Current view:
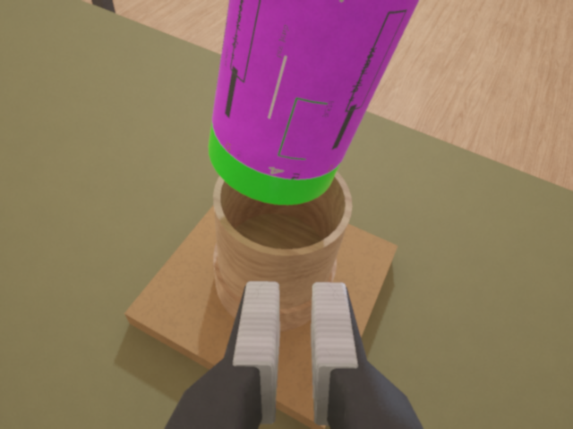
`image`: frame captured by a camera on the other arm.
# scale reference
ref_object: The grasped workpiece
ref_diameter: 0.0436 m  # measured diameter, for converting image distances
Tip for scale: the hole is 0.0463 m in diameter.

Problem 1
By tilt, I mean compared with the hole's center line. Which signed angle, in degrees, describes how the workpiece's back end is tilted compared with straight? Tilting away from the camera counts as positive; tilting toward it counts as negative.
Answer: +3°

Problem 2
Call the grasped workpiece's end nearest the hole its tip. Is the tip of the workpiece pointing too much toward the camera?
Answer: Yes

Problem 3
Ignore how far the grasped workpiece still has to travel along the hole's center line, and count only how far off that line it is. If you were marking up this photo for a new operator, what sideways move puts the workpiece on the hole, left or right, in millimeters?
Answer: Right, 5.5 mm

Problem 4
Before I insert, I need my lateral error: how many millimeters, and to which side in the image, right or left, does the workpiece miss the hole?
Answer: 5.5 mm, left

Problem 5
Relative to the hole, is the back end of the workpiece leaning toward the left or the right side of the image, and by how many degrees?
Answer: Toward the right side, 9 degrees

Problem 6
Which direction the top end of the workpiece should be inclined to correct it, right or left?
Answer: It should be inclined to the left.

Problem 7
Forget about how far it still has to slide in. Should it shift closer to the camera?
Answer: Yes

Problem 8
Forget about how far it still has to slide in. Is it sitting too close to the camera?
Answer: No
